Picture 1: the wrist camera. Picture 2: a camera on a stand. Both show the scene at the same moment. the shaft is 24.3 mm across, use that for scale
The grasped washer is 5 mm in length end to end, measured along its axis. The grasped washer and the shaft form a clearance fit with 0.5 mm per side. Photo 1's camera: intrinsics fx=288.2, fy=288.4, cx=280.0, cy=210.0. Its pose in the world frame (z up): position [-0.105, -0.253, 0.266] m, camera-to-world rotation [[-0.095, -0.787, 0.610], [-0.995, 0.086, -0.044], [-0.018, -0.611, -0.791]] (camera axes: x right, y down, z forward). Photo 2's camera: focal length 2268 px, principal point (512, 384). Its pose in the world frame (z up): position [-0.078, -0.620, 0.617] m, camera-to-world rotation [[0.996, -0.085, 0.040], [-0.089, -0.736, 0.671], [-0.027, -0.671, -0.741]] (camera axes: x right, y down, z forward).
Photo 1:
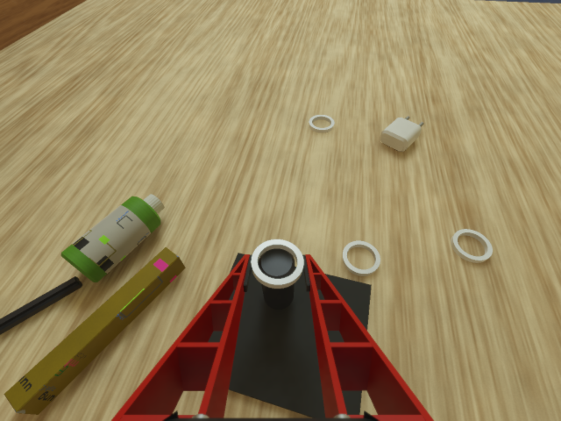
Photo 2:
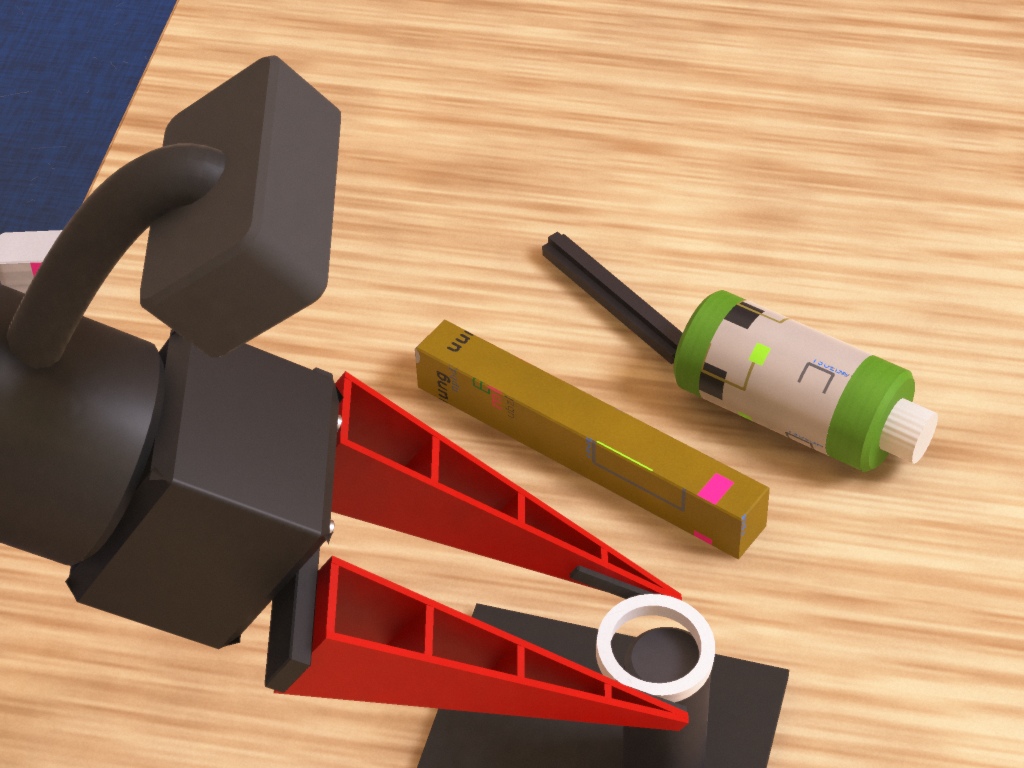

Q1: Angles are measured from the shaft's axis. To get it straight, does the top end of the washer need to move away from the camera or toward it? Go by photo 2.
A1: Away

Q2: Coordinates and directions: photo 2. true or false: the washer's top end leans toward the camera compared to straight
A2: true

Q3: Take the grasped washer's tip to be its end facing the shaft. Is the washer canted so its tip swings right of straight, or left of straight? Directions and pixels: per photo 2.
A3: Left

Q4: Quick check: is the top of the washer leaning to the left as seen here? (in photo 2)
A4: No.

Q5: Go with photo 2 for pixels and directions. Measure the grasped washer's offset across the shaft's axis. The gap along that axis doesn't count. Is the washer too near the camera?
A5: Yes

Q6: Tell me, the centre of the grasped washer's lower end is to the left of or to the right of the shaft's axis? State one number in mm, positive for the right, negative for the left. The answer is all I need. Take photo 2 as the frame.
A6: -3.8
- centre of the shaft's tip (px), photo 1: (276, 261)
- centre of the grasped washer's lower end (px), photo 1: (277, 265)
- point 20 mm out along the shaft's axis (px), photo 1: (275, 245)
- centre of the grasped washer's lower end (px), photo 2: (654, 653)
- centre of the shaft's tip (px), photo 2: (667, 657)
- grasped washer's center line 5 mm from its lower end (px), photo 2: (656, 644)
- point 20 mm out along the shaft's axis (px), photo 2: (669, 615)
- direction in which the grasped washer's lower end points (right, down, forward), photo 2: [-0.05, 0.62, 0.78]
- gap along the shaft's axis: 2.8 mm
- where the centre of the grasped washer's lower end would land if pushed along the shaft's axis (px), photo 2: (654, 659)
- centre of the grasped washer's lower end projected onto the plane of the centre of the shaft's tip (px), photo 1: (277, 267)

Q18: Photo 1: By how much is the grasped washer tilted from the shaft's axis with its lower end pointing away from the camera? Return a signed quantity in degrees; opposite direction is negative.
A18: -4

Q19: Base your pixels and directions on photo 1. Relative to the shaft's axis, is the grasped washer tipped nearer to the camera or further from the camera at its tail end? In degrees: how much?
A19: further, 4°
